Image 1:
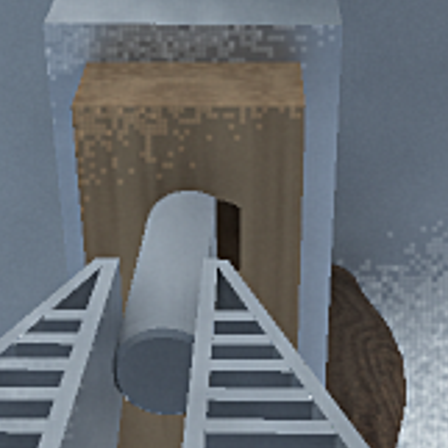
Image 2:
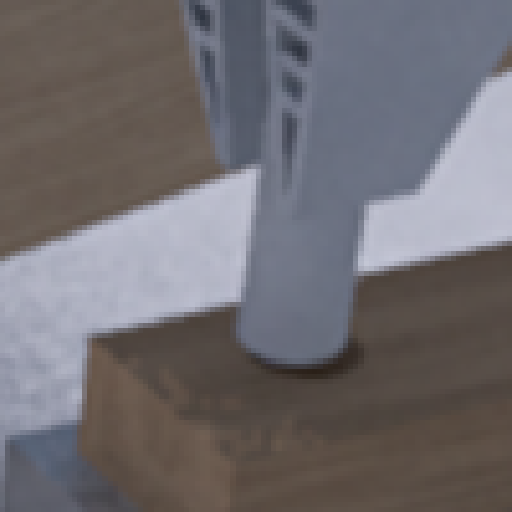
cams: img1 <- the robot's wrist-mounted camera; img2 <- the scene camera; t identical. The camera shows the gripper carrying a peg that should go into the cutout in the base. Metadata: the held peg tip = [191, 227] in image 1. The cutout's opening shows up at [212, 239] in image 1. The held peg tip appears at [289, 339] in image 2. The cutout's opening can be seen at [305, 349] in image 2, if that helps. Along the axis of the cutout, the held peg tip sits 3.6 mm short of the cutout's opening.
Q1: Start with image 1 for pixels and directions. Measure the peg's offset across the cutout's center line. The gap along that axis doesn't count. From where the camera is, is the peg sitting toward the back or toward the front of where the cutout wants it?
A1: front

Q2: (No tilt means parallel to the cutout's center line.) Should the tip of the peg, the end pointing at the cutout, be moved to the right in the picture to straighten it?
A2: No

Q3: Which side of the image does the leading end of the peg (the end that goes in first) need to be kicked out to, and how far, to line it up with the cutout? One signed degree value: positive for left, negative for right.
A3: 2°

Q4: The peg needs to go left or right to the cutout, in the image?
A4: Right
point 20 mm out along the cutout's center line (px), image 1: [207, 328]
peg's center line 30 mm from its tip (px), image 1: [166, 370]
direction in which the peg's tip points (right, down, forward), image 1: [0.03, -0.49, 0.87]
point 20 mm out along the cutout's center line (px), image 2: [328, 184]
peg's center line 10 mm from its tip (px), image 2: [302, 258]
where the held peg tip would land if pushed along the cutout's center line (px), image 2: [285, 368]
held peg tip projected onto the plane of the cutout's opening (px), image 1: [192, 213]

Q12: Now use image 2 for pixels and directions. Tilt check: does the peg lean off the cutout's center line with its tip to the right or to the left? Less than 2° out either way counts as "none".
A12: none
